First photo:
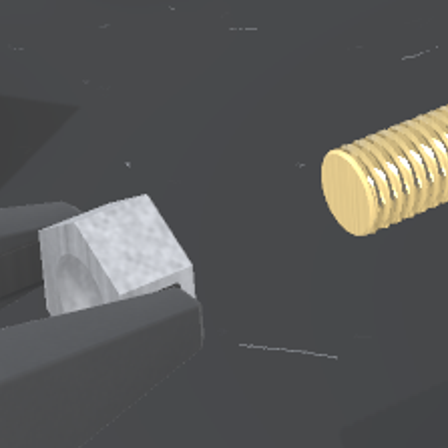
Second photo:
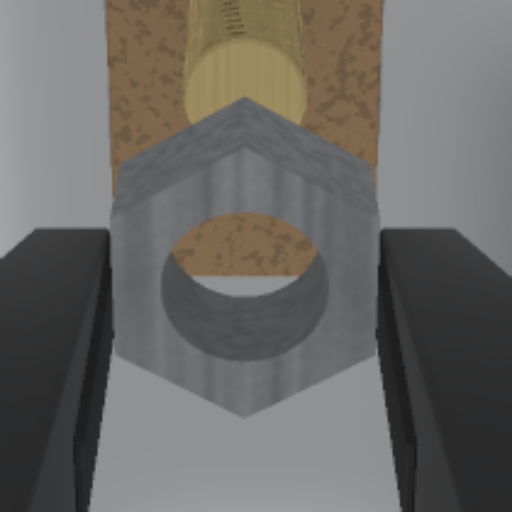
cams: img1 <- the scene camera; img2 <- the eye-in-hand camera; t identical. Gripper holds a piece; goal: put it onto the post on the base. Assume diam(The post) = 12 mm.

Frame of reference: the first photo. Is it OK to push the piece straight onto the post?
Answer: Yes. It's lined up and straight, so slide it straight on.
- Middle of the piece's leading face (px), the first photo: (155, 272)
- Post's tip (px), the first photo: (345, 194)
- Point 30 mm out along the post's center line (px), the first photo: (141, 277)
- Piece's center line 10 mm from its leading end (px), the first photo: (83, 301)
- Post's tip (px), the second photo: (244, 97)
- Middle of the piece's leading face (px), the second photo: (244, 227)
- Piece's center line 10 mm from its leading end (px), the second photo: (244, 287)
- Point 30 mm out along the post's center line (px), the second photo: (244, 238)
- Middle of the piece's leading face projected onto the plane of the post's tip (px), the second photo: (244, 97)
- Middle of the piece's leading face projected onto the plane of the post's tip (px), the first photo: (345, 194)
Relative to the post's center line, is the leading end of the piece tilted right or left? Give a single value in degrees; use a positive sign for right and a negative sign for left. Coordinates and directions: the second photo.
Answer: 0
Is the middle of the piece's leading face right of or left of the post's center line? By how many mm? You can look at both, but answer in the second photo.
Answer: 0 mm
